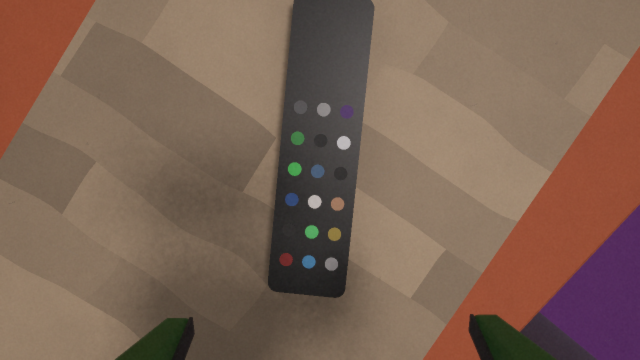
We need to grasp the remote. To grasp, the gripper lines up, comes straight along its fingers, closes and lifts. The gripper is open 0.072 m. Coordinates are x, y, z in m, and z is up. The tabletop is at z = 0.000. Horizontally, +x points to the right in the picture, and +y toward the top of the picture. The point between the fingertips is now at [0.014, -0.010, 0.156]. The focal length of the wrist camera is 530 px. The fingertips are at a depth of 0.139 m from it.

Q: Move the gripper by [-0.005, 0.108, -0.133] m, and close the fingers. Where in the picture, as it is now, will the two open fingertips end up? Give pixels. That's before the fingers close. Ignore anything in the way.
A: [247, 18] and [392, 15]

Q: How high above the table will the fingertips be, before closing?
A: 0.023 m

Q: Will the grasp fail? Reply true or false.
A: true

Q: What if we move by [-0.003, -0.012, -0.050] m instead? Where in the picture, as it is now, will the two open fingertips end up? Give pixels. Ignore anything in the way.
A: [221, 308] and [422, 306]

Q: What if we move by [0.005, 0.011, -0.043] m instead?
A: [238, 248] and [449, 246]

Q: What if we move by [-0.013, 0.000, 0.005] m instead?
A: [136, 331] and [421, 328]

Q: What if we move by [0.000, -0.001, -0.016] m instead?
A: [208, 310] and [454, 307]

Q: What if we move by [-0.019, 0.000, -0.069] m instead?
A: [189, 263] and [372, 261]

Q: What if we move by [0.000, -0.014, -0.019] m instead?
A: [210, 348] and [451, 346]

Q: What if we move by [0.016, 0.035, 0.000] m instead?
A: [254, 191] and [535, 187]
